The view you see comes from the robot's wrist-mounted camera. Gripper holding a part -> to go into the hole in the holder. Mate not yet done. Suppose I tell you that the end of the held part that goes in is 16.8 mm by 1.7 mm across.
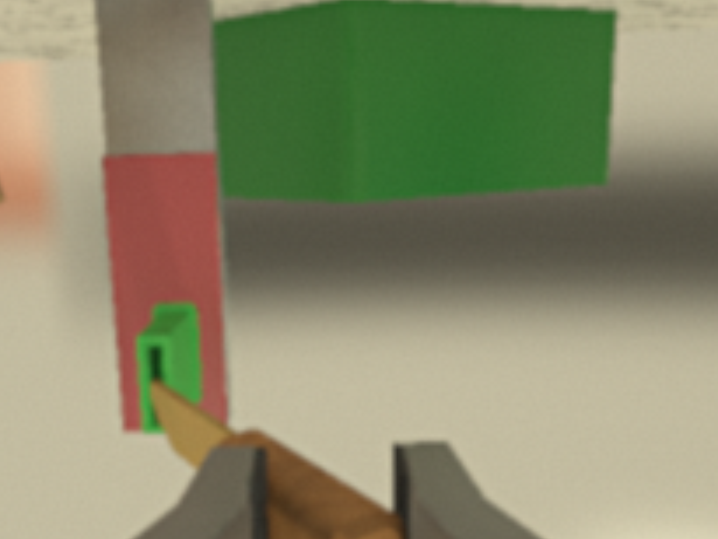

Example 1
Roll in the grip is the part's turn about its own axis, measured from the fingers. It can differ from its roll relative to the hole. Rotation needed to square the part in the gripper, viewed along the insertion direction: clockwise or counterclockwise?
Clockwise
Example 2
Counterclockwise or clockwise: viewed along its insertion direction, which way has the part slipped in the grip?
It has slipped counterclockwise in the grip.
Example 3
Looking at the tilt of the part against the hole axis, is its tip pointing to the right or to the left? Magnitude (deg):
Left, 22 degrees
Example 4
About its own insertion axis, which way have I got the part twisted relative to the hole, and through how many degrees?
Counterclockwise, through 14 degrees.
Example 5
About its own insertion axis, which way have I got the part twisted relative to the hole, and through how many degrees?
Counterclockwise, through 14 degrees.
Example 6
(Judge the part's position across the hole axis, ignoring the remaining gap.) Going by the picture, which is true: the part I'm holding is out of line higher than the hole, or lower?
lower
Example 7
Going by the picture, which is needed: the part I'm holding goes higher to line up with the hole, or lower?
higher
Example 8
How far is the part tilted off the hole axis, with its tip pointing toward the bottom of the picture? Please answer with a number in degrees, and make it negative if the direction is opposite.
1
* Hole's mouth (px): (156, 385)
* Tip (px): (156, 409)
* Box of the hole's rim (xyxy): [147, 347, 164, 423]
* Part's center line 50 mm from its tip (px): (222, 458)
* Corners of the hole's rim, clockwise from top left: (147, 347), (159, 347), (164, 422), (153, 423)
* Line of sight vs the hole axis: 14 degrees
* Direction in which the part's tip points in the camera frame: [-0.36, -0.28, 0.89]
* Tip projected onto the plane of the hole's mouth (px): (157, 407)
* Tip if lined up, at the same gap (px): (155, 387)
